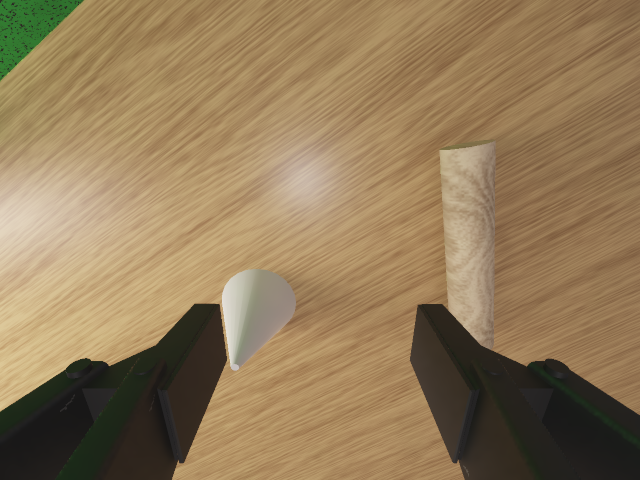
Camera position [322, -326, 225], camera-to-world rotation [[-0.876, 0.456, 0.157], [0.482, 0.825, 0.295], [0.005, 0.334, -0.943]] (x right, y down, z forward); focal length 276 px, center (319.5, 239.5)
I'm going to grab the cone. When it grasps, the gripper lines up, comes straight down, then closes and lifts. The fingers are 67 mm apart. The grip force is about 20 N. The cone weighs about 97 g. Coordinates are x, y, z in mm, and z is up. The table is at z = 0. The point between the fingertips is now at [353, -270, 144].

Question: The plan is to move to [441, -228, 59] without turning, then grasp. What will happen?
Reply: It's held firmly, and lifts cleanly.

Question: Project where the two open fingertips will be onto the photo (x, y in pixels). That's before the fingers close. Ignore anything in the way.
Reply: [197, 346] and [288, 346]

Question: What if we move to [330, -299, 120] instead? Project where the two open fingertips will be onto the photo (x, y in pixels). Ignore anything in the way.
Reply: [249, 214] and [419, 215]

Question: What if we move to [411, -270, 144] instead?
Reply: [100, 393] and [273, 393]
